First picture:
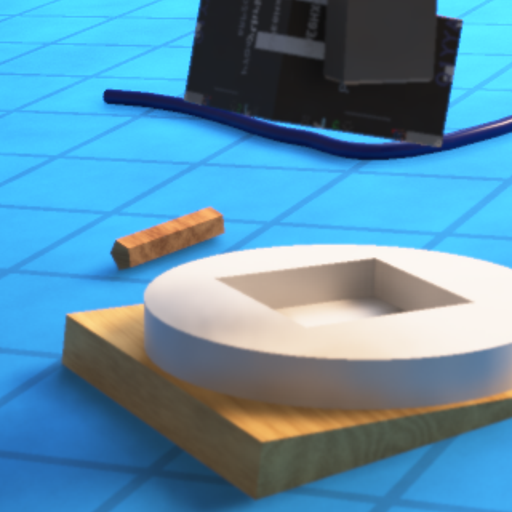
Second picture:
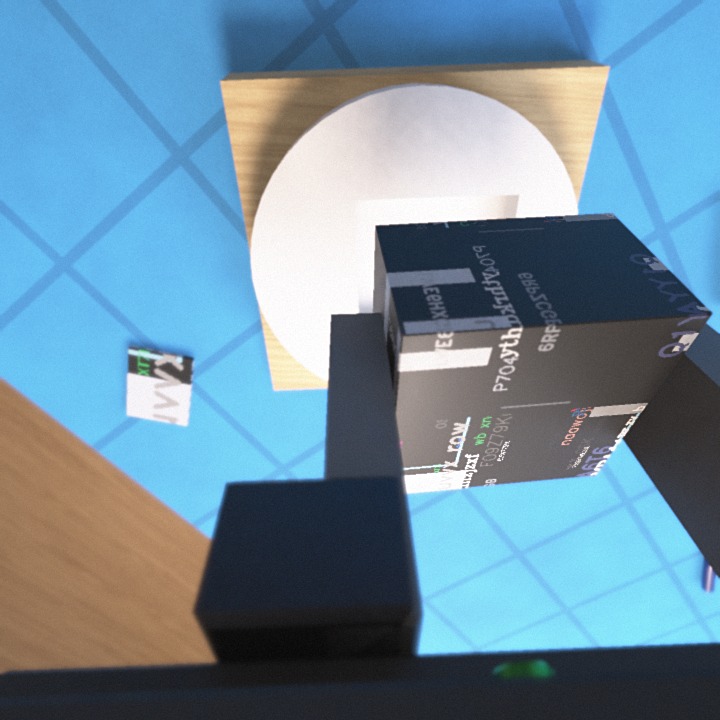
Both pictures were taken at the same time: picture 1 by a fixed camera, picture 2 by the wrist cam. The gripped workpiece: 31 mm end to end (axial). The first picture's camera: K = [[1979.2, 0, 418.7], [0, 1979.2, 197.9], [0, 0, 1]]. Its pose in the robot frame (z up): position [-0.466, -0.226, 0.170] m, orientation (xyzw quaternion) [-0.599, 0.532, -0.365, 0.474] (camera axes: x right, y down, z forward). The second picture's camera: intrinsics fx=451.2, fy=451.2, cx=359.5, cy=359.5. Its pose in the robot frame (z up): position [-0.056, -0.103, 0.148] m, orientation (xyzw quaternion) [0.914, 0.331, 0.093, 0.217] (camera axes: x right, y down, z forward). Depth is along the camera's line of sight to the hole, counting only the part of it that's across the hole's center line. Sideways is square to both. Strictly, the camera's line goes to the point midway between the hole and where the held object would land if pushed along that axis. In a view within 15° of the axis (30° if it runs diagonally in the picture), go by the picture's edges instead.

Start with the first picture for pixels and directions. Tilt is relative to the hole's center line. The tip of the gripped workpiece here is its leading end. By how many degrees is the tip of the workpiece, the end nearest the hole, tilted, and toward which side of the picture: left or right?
8.3° to the left
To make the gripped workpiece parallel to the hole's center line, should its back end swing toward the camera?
Yes
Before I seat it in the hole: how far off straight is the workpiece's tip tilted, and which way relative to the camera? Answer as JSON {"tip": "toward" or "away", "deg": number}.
{"tip": "toward", "deg": 9.2}
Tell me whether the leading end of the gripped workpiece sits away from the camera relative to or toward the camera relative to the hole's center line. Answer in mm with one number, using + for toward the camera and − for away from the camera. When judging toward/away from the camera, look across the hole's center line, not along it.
2.9
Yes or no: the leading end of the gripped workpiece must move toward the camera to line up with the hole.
No
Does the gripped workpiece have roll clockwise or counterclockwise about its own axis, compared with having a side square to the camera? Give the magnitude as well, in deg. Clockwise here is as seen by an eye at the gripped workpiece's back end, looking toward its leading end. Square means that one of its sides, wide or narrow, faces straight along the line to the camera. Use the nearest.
Counterclockwise, 29.6°
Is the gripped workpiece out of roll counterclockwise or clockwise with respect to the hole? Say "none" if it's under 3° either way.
none
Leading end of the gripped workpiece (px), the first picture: (310, 123)
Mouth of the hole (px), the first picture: (342, 290)
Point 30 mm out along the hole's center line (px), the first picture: (345, 173)
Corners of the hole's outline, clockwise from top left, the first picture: (213, 278), (375, 257), (476, 302), (306, 327)
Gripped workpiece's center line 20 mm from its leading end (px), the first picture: (324, 43)
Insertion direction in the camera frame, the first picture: [-0.03, 0.97, 0.22]
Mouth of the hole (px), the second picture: (432, 274)
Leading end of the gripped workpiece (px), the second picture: (473, 312)
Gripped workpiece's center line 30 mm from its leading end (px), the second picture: (518, 416)
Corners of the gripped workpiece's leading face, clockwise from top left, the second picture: (374, 224), (612, 212), (542, 373), (370, 386)
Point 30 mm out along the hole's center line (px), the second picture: (450, 320)
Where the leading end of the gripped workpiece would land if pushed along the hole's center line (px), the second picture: (440, 246)
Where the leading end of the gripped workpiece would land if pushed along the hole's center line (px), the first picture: (306, 292)
